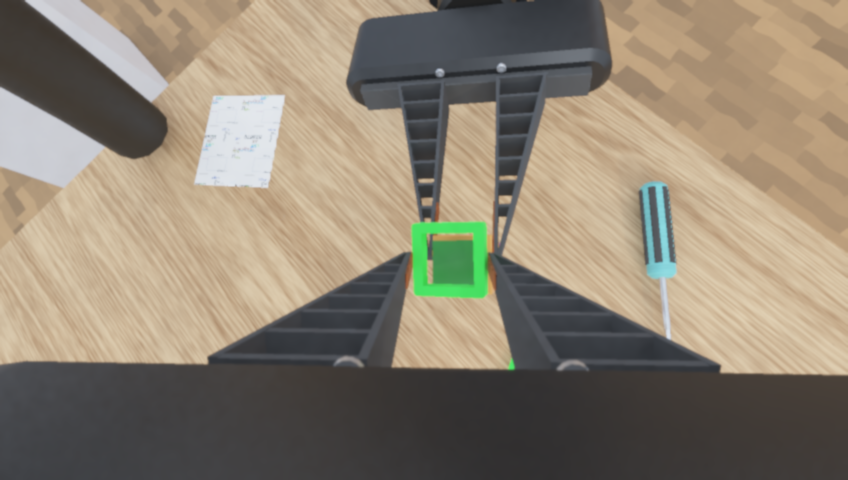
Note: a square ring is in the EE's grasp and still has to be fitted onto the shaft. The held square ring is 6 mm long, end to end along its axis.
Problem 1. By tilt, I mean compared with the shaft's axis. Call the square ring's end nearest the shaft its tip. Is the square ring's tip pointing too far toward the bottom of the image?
No

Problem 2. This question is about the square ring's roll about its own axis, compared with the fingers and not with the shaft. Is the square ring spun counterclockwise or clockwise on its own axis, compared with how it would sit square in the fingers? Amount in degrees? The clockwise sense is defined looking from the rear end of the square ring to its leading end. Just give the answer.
2 degrees counterclockwise

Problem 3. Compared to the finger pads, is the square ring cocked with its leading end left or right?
Right

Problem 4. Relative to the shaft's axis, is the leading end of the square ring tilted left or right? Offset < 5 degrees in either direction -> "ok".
Right

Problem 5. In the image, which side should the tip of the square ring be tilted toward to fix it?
Left

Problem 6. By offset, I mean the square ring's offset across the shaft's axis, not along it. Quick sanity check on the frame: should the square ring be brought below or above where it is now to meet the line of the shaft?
Below

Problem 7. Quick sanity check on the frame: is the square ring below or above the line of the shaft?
Above

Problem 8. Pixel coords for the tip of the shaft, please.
[456, 264]

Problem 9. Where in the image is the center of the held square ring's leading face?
[451, 258]

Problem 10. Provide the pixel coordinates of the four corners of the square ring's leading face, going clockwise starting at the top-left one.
[416, 222], [486, 221], [488, 295], [418, 293]

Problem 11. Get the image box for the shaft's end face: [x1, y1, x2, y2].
[432, 240, 480, 288]

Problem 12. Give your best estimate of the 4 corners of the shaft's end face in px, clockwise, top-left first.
[432, 240], [480, 240], [480, 288], [432, 288]

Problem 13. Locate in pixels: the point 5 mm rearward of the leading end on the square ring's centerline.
[447, 260]

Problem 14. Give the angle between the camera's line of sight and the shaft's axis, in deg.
7

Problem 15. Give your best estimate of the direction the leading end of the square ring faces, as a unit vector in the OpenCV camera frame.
[0.34, -0.08, 0.94]

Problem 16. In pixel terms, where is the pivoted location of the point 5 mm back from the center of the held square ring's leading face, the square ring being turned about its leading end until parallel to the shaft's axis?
[449, 258]

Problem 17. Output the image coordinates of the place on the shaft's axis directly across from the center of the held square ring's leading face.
[452, 264]

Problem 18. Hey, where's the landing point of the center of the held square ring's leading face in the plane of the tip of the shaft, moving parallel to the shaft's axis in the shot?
[455, 258]
